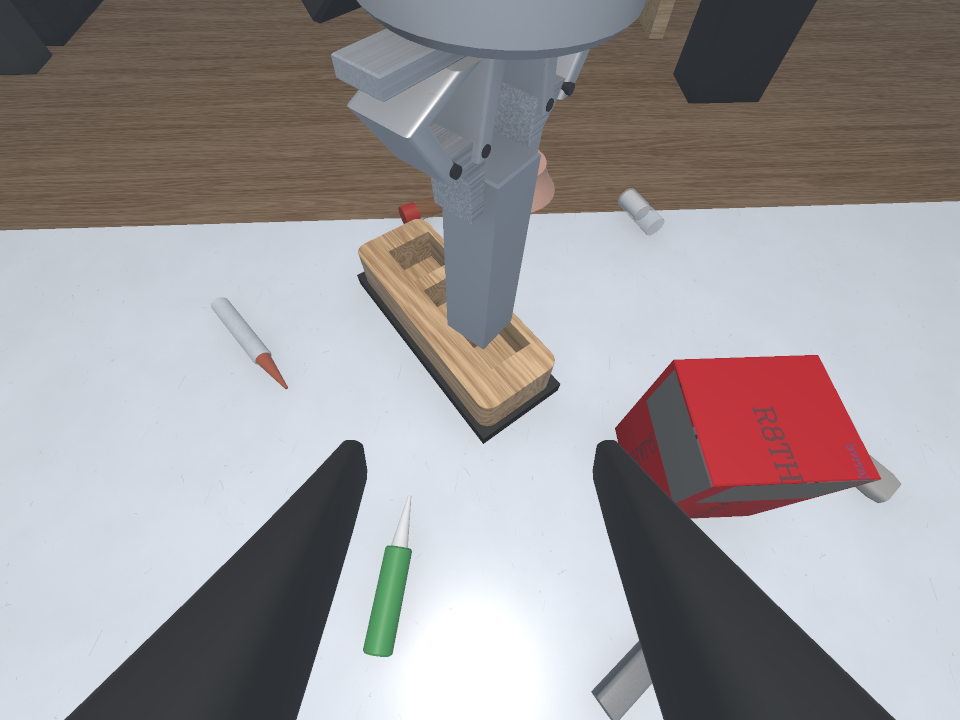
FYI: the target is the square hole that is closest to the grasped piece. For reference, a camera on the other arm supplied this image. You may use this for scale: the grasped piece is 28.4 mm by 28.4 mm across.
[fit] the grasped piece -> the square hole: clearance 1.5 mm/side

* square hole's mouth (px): (496, 339)
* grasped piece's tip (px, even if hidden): (479, 323)
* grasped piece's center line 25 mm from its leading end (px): (481, 298)
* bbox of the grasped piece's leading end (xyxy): [449, 300, 509, 348]
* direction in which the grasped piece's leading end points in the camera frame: [-0.04, 0.51, 0.86]
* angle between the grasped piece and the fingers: 0°
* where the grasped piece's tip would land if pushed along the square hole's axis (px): (479, 334)
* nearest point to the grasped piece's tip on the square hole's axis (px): (497, 328)

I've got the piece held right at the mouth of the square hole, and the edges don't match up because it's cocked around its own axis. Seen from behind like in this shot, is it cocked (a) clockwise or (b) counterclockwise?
b

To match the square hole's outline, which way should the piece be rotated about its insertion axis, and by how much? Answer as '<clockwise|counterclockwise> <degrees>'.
clockwise 15

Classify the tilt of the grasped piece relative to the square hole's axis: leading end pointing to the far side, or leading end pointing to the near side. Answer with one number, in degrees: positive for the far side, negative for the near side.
-2

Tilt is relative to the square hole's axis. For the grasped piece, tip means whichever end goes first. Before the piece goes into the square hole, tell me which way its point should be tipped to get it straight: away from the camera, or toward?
Away

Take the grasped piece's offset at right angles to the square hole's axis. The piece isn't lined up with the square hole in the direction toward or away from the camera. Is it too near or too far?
Too far

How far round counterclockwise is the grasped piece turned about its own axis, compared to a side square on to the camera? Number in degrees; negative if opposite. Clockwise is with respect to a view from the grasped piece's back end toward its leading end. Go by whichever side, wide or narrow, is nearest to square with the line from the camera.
-35
